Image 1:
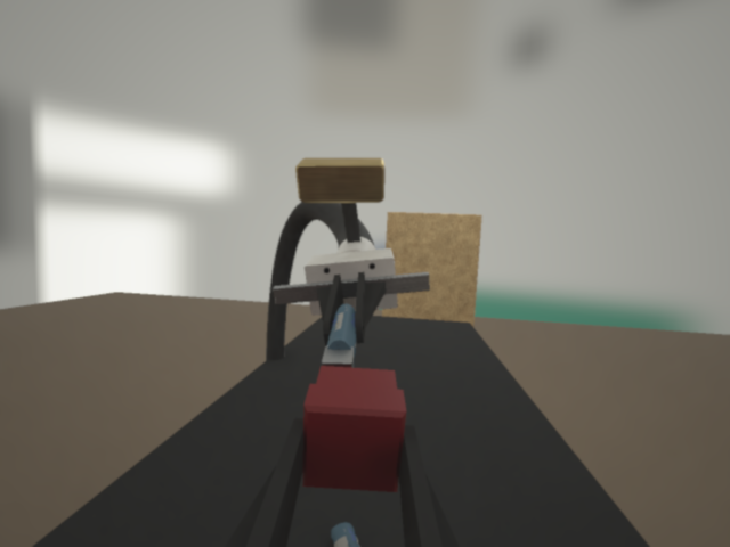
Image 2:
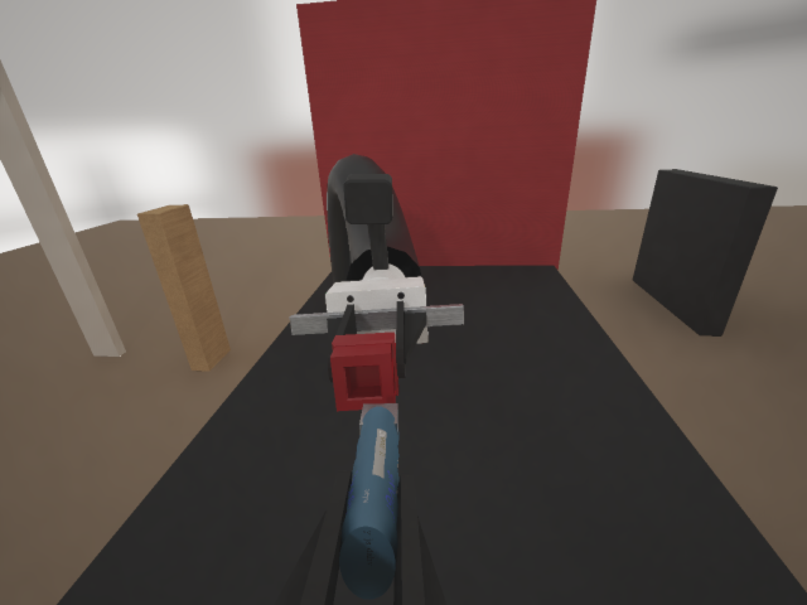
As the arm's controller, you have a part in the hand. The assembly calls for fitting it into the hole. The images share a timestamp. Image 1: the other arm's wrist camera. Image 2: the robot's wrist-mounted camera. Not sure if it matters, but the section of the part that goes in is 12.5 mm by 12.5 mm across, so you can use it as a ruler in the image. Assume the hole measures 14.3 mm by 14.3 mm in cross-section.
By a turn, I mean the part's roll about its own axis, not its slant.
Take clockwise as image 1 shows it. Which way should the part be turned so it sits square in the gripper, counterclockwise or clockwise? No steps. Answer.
counterclockwise
